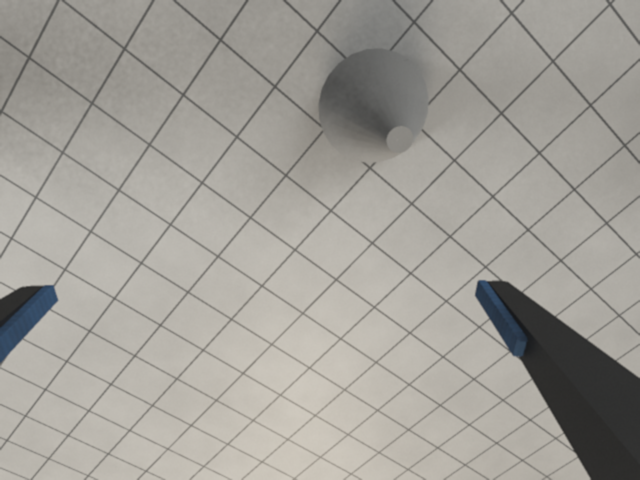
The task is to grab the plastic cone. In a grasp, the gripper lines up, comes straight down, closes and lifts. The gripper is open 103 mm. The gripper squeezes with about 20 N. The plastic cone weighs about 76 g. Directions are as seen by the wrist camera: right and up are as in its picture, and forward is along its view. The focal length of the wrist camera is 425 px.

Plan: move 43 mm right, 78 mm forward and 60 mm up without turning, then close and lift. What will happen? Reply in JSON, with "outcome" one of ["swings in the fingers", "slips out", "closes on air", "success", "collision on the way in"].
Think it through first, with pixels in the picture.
Open fingertips: [271, 129] and [509, 128]
Their height above the table: 55 mm
Way in: clear.
The fingers overlap it by 19 mm from their tips.
Width at the pads: 22 mm
Once gripped, the pads press on it about 20° from head-on.
Weight: about 76 g
Center of mass: [379, 116], 1 mm horizontally from the middle of where it's gripped
The pads can hold that.
Answer: {"outcome": "success"}

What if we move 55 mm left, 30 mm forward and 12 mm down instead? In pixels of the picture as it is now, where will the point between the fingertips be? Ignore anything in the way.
[106, 316]

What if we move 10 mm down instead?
[268, 329]

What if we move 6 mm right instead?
[294, 289]

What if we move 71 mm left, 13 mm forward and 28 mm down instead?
[17, 386]
